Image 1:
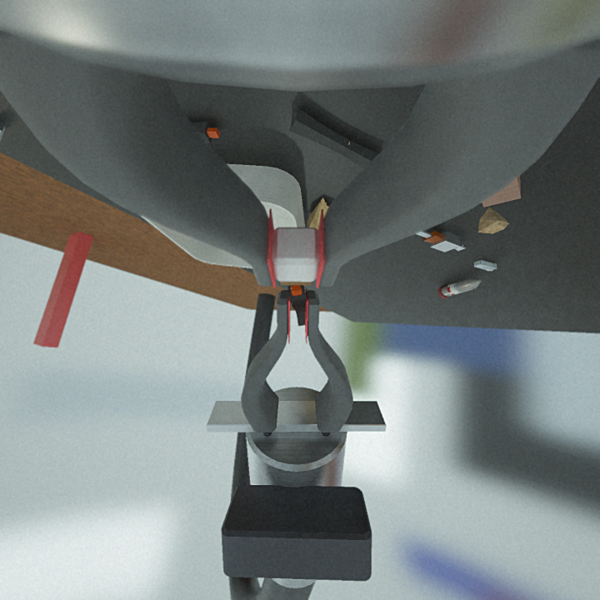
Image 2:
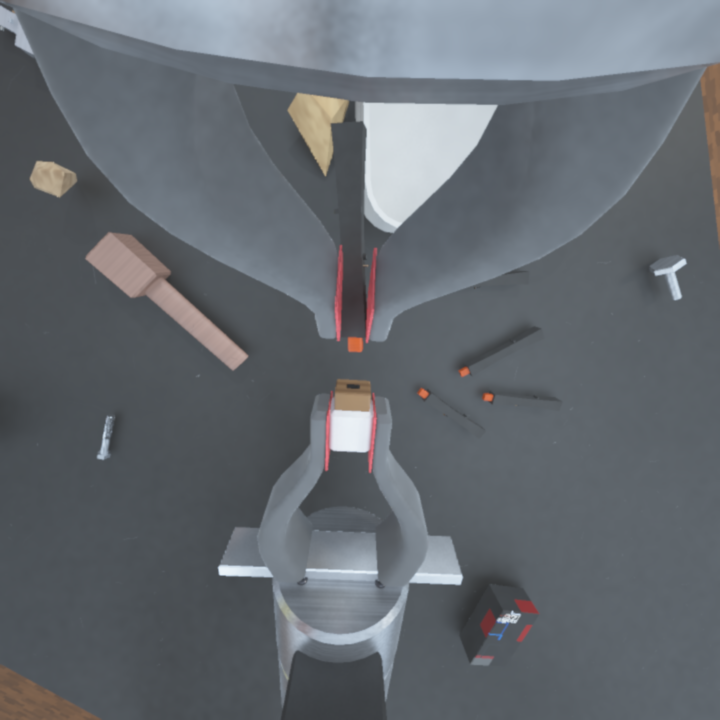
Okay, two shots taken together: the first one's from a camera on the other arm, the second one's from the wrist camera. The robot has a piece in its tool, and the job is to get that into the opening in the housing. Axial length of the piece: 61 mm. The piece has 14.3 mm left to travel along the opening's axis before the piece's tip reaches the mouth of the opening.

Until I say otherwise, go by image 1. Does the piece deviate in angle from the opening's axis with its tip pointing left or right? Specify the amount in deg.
left, 4.8°
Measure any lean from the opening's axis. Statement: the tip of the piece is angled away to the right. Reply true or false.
false
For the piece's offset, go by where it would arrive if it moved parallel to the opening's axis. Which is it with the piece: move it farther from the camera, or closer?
Move it farther from the camera, 1.3 mm.
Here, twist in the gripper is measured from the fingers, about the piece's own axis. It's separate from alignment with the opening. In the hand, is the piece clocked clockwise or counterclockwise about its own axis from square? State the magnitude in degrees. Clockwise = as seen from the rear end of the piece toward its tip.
clockwise, 8.3°
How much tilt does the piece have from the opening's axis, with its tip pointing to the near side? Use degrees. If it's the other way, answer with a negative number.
-1.3
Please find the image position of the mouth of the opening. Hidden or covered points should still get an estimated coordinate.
[296, 272]
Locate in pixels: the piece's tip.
[295, 287]
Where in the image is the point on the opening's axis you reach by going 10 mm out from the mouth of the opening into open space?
[295, 281]
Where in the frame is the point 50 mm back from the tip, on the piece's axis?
[302, 315]
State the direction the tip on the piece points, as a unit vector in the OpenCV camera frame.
[-0.07, -0.32, -0.95]
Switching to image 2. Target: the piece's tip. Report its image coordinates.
[355, 349]
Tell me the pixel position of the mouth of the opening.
[353, 386]
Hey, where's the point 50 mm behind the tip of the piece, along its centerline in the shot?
[350, 174]
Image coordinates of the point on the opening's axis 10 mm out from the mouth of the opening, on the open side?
[354, 360]
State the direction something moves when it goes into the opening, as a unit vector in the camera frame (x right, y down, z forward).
[-0.06, 0.92, 0.39]
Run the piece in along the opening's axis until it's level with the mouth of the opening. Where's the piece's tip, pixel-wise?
[353, 388]
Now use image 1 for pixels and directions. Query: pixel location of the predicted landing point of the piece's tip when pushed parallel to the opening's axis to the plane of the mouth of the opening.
[295, 275]
